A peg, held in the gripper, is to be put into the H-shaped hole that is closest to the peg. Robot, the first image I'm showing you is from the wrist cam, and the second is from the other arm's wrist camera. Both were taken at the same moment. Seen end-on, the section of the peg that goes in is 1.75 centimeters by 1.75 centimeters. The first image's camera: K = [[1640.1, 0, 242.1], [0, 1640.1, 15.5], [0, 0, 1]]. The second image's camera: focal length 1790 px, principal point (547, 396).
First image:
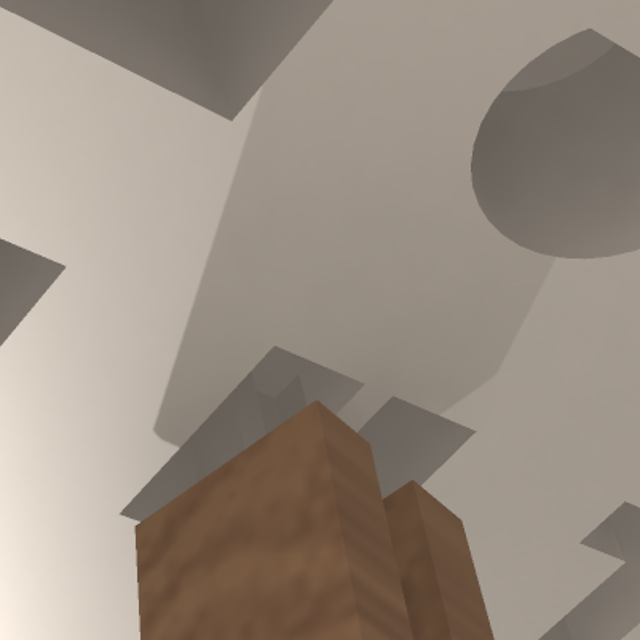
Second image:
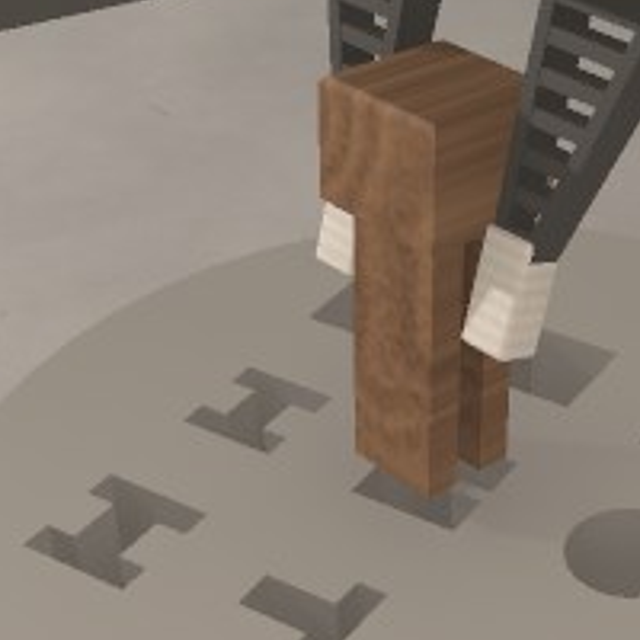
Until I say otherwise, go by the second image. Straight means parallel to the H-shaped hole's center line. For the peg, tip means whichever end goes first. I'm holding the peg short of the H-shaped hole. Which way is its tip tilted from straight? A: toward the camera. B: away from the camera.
A

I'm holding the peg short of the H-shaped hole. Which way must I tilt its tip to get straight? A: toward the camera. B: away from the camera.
B

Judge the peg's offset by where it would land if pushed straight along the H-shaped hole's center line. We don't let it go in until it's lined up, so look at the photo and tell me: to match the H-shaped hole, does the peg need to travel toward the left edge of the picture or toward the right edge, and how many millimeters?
Toward the right edge, 0.6 mm

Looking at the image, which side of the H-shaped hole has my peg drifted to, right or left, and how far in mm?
Left, 0.6 mm

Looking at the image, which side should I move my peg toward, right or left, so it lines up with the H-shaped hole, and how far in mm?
Right, 0.6 mm

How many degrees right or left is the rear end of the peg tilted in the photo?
4° right.

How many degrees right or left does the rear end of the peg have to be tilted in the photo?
4° left.

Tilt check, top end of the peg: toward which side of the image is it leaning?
Right

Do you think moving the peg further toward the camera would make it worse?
No

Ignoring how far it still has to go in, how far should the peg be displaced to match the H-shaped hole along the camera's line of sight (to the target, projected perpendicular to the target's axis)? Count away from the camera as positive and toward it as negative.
-0.7 mm

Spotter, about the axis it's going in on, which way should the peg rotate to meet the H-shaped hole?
Counterclockwise
